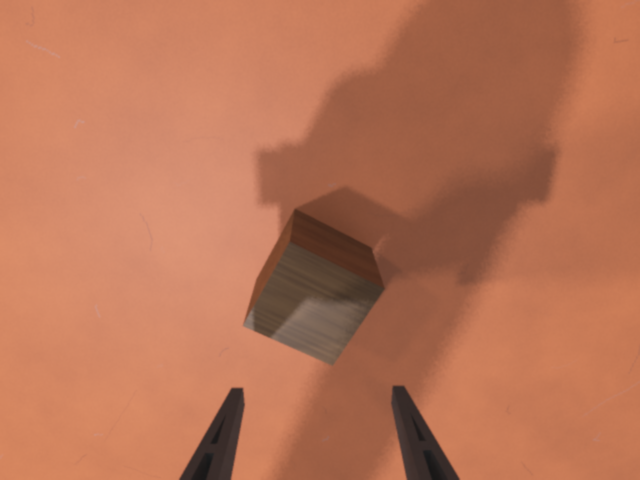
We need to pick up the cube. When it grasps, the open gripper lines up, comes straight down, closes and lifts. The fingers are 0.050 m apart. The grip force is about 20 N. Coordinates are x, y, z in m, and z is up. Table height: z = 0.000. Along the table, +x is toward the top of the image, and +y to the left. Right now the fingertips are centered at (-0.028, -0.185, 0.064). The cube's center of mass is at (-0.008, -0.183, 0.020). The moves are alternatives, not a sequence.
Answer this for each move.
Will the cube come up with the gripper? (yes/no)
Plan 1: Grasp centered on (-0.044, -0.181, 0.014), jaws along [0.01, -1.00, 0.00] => no
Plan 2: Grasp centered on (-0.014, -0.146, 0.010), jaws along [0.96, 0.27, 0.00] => no
